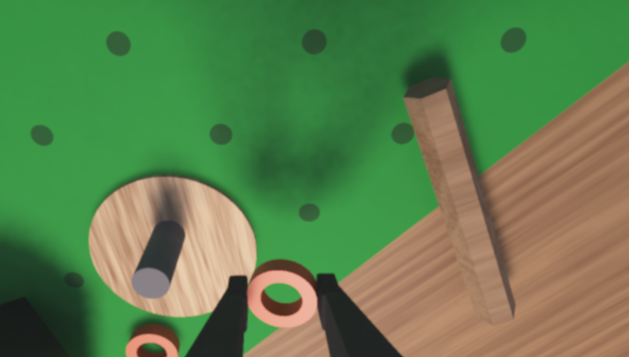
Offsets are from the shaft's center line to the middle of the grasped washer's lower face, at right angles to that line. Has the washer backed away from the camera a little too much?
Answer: No

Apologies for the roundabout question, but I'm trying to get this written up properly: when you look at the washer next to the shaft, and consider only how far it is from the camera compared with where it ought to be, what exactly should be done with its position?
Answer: Move it farther from the camera

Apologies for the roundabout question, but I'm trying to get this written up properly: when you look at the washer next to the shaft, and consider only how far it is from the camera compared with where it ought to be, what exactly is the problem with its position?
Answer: It's too close to the camera

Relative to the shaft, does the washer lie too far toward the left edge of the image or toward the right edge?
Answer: It lies too far toward the right edge.

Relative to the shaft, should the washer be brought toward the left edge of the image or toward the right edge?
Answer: It should be brought toward the left edge.

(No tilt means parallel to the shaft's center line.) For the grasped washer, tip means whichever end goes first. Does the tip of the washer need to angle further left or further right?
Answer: Further left
